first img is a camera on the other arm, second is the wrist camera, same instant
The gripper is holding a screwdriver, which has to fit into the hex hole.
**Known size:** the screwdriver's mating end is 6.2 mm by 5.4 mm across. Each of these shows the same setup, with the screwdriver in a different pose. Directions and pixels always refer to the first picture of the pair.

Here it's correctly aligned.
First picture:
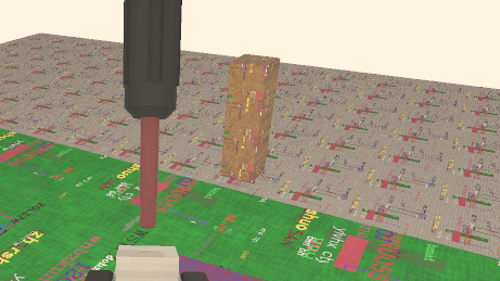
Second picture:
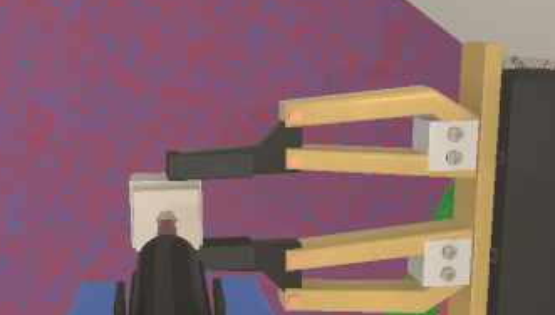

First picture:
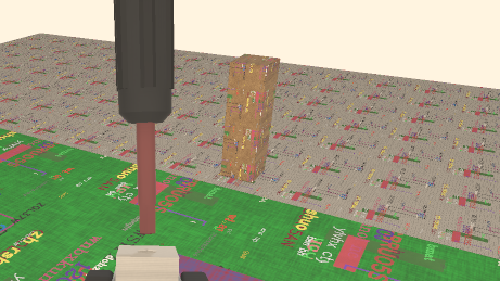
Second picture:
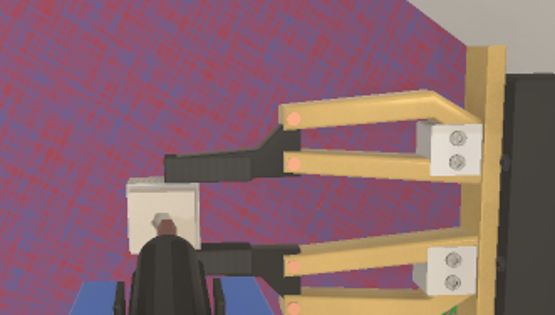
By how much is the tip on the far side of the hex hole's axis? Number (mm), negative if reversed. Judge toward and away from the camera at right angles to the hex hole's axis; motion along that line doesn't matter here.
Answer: -2
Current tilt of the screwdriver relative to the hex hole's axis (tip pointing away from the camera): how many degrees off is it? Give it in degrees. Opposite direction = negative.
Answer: +3
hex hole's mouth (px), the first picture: (147, 251)

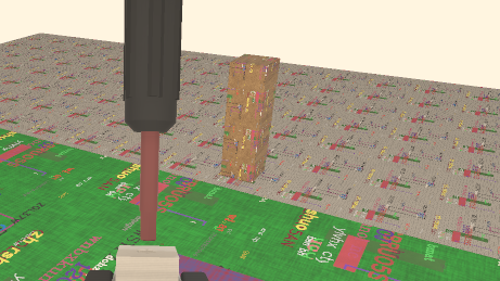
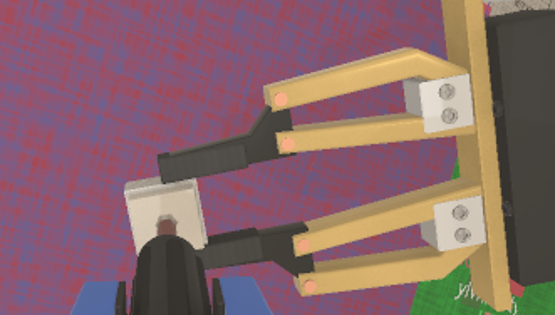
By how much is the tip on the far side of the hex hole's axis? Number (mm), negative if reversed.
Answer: 0
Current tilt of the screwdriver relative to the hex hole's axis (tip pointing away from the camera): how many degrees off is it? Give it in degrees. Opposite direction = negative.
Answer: 0
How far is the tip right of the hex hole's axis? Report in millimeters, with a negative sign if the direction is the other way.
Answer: 0
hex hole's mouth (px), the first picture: (147, 251)
